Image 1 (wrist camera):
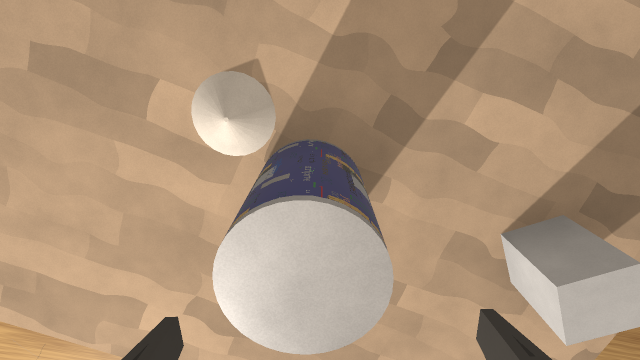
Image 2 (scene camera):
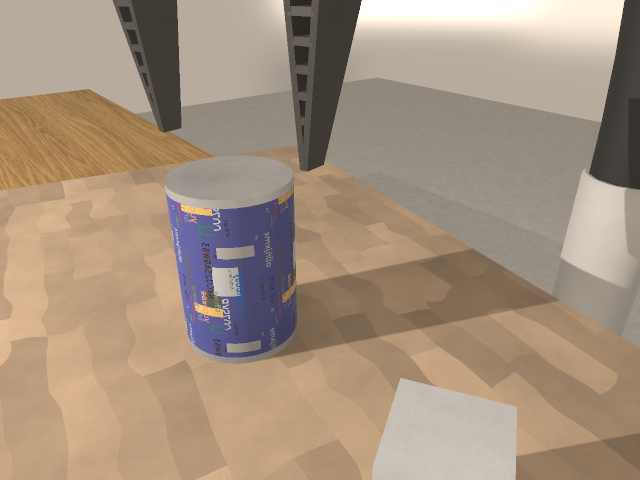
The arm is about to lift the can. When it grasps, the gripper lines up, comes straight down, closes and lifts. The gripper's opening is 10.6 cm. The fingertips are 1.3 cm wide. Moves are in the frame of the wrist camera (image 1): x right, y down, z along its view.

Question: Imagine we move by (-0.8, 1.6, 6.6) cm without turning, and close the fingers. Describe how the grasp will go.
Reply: It slips out as the fingers close.

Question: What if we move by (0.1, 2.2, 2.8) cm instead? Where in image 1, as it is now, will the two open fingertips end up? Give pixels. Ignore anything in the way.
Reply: (209, 352) and (451, 347)

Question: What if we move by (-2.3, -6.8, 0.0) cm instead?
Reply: (117, 140) and (413, 131)

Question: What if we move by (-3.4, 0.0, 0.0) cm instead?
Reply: (85, 331) and (381, 324)

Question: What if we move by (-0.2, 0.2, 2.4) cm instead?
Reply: (199, 311) and (446, 304)

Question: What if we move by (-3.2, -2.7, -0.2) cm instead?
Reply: (89, 256) and (390, 248)

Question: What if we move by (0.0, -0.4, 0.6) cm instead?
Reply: (187, 315) and (471, 308)
